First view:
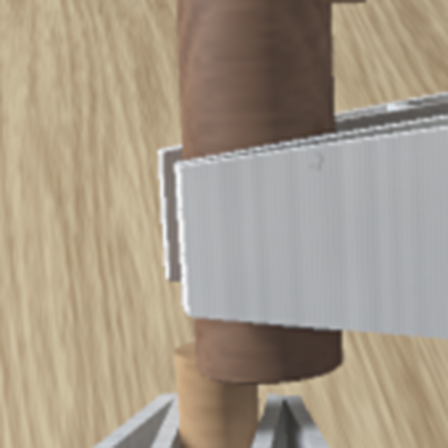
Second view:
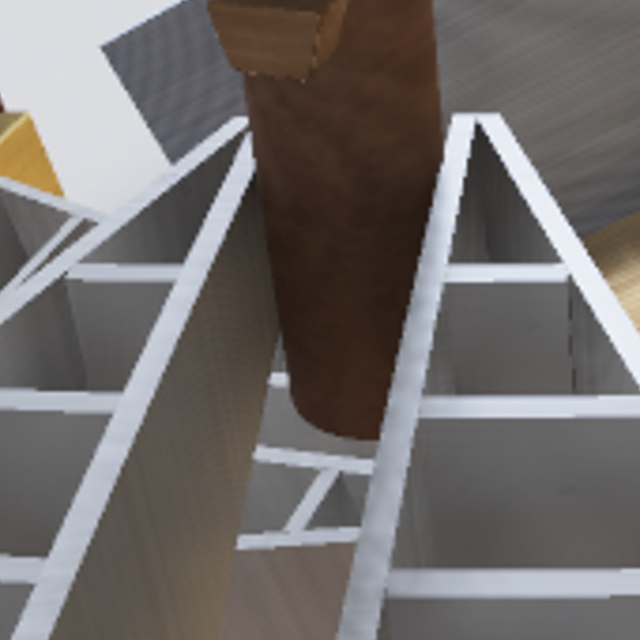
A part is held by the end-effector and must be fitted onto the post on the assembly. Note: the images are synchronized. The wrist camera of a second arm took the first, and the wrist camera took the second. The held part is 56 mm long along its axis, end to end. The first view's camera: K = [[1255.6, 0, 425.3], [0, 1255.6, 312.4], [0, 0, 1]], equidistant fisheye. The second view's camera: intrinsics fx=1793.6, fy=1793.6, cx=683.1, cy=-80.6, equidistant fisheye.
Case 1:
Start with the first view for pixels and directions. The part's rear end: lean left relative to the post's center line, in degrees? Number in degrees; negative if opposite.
+1.3
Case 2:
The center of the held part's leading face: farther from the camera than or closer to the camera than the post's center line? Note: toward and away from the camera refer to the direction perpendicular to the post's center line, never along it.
Closer
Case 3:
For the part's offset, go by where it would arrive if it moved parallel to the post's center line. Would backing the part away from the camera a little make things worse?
No
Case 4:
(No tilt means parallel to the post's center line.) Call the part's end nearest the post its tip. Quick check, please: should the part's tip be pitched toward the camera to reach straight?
No
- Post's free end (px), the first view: (216, 349)
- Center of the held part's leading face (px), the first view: (270, 366)
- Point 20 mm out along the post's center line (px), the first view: (208, 145)
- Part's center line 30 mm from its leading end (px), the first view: (254, 23)
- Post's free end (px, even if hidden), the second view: (543, 370)
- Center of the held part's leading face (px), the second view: (377, 387)
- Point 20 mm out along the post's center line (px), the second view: (520, 148)
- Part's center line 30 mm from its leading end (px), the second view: (335, 31)
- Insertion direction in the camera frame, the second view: [0.04, 0.91, 0.41]
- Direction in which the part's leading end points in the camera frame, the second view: [0.01, 0.92, 0.40]
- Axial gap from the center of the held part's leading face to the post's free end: 1.4 mm
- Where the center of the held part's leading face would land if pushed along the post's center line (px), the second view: (380, 402)
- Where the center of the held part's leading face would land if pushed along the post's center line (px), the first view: (270, 381)
